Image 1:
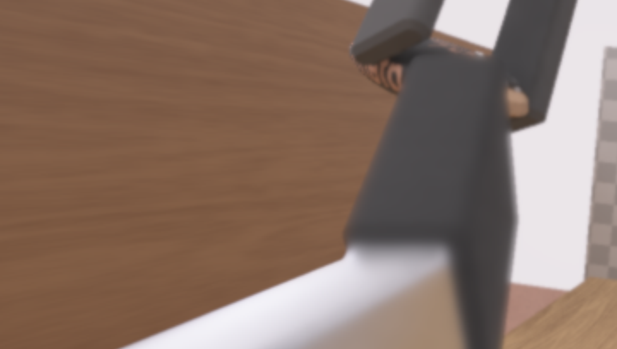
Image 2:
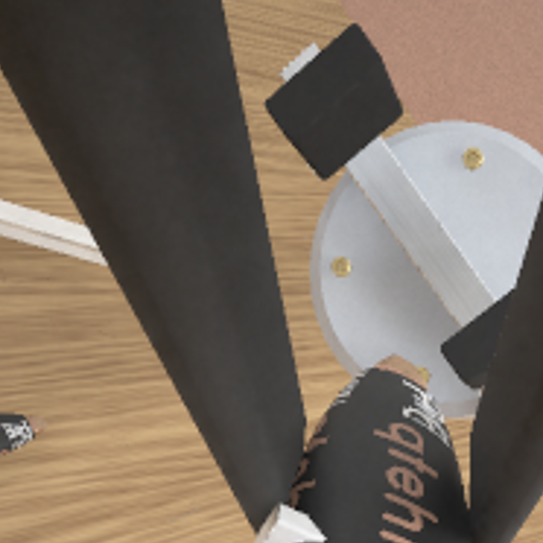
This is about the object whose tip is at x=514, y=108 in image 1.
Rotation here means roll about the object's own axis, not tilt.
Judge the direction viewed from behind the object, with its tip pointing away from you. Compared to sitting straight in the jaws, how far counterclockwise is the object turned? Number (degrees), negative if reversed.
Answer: -27

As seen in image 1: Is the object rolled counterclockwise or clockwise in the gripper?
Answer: counterclockwise

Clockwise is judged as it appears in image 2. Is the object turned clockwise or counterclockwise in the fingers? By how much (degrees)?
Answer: 27° clockwise
